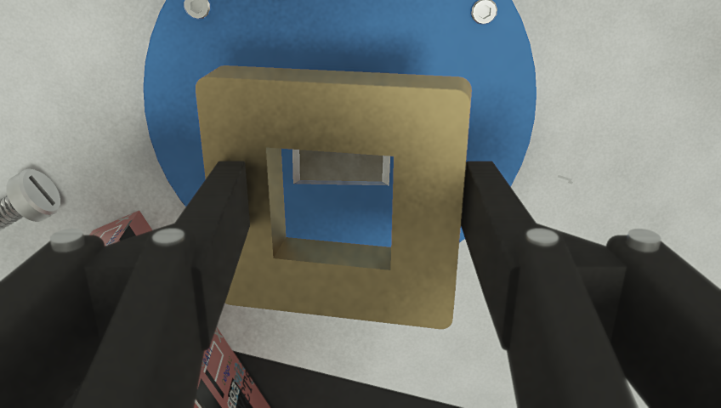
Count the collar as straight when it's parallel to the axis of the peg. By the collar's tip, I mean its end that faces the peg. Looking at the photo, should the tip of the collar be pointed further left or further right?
It should be pointed further left.

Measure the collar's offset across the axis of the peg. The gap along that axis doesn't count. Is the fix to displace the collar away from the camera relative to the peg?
No

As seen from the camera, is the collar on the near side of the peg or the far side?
far

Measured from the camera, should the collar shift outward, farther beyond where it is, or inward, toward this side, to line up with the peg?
Inward
